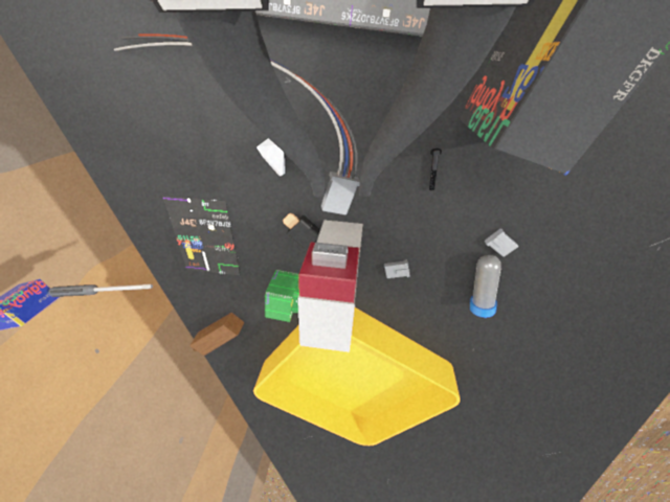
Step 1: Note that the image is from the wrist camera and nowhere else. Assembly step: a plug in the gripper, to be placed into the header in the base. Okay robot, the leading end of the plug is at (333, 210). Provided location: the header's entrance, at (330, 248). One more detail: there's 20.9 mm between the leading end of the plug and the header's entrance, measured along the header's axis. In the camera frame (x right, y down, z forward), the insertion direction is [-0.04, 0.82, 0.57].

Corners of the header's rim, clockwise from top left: (319, 244), (343, 246), (342, 252), (317, 250)
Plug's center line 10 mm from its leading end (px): (339, 193)
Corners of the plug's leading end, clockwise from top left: (321, 205), (344, 210), (346, 215), (322, 211)
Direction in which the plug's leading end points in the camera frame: [-0.30, 0.76, 0.58]
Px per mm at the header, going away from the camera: 1.0
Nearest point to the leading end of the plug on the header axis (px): (331, 214)
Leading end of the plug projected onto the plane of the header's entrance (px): (332, 244)
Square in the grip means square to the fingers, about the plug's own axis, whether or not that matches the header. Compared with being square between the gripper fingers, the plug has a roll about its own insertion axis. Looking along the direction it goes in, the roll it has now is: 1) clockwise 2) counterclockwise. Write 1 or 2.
2
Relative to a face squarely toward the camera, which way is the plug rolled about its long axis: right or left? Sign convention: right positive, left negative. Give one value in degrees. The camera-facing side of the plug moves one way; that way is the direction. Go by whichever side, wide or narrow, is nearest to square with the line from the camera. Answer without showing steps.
20
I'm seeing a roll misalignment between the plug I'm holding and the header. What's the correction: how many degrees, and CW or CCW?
19° CW
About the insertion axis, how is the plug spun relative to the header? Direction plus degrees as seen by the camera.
CCW 19°
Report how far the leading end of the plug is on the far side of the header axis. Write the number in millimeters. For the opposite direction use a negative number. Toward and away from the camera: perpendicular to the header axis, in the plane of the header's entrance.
4
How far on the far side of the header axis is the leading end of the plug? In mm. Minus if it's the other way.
4
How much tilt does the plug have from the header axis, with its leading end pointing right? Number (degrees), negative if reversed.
-15
